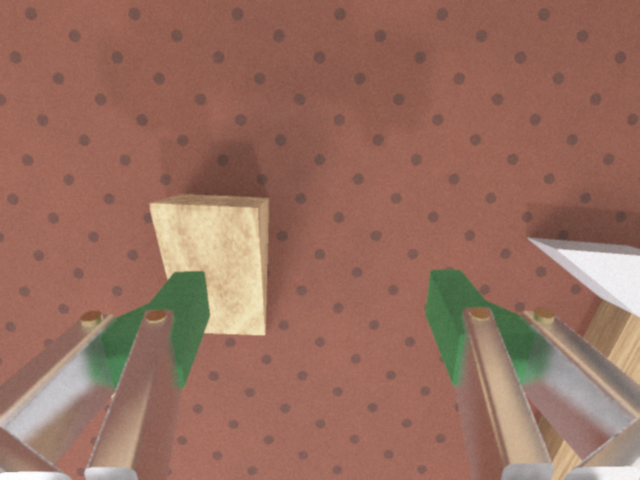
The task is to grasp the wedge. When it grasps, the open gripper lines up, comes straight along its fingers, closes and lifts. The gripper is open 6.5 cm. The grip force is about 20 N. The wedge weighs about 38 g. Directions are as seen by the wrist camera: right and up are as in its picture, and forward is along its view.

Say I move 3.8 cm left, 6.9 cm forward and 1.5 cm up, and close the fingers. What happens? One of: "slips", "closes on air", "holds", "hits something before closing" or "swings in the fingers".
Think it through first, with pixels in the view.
Open fingertips: (160, 243) and (305, 242)
Their height above the table: 1.4 cm
Way in: clear.
The fingers overlap it by 1.8 cm from their tips.
Width at the pads: 4.1 cm
Once gripped, the pads press on it head-on.
Weight: about 38 g
Center of mass: (218, 252)
The pads can hold that.
Answer: holds

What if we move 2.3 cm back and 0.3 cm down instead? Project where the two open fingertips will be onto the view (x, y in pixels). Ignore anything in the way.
(184, 316) and (449, 314)

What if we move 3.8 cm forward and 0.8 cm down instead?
(232, 303) and (403, 302)

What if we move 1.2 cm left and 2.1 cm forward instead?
(188, 287) and (378, 286)

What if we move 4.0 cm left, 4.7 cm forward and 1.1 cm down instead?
(136, 307) and (299, 306)

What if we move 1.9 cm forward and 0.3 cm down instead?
(222, 297) and (414, 296)

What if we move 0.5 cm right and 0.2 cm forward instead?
(227, 293) and (443, 292)

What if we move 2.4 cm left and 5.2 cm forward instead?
(180, 279) and (339, 278)
